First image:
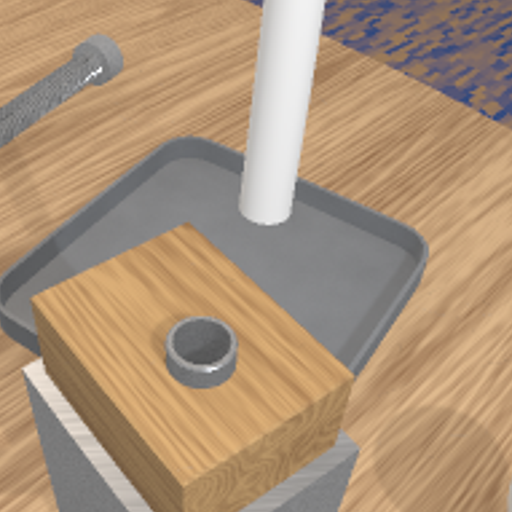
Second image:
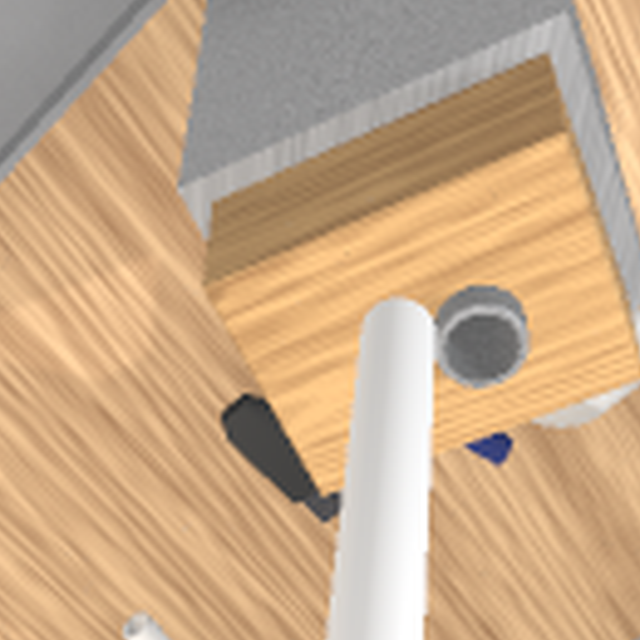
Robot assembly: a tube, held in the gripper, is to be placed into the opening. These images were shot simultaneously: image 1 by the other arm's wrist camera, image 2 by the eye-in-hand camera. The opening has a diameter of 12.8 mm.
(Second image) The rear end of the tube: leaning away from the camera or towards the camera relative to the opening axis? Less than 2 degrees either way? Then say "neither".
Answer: Towards

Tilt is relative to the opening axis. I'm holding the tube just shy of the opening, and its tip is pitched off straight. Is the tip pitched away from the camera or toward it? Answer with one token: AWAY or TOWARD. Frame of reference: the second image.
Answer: AWAY

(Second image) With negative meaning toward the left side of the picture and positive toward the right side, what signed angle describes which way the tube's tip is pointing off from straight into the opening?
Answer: +3°

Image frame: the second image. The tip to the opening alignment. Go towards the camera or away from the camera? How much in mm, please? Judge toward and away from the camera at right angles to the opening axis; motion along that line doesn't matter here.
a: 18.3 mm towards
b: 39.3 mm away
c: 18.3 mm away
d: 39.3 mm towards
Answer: c
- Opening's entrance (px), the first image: (201, 341)
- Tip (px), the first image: (264, 208)
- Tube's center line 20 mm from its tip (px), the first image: (276, 127)
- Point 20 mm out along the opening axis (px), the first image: (204, 276)
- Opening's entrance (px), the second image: (482, 348)
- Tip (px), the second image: (398, 333)
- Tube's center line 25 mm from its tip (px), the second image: (391, 423)
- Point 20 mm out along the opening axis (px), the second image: (490, 419)
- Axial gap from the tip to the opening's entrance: 22.2 mm
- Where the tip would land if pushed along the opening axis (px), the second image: (394, 255)
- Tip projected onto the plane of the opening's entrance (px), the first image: (257, 281)

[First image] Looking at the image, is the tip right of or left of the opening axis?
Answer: Right

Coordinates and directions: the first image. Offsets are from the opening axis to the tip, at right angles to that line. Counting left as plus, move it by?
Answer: 11.4 mm

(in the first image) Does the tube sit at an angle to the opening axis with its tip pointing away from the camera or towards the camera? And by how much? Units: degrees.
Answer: 5 degrees towards

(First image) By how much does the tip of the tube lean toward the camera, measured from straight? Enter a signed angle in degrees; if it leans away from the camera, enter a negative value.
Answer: 5°
